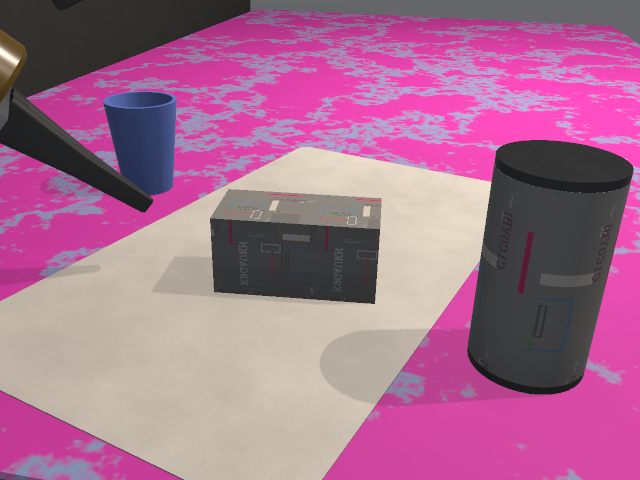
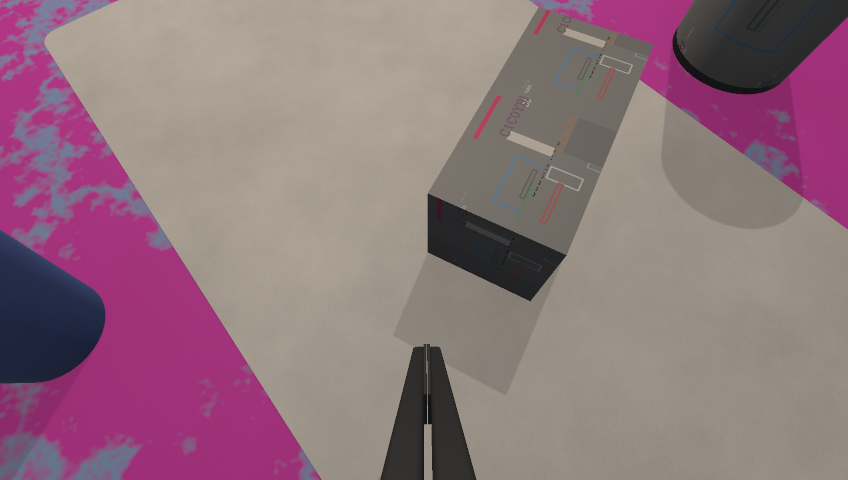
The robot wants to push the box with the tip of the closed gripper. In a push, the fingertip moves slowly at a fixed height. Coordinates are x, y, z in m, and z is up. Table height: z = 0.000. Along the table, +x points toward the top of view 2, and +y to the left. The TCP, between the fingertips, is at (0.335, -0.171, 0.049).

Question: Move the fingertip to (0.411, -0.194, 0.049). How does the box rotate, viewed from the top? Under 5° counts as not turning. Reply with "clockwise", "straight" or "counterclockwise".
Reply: clockwise

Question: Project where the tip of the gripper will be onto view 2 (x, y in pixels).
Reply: (486, 155)

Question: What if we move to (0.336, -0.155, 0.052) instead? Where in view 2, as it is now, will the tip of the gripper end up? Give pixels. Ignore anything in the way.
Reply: (375, 353)

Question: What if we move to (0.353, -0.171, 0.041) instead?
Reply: (426, 309)

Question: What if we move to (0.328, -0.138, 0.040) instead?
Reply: (326, 383)

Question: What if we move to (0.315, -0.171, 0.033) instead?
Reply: (427, 427)

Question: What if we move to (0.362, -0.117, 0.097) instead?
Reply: (198, 210)
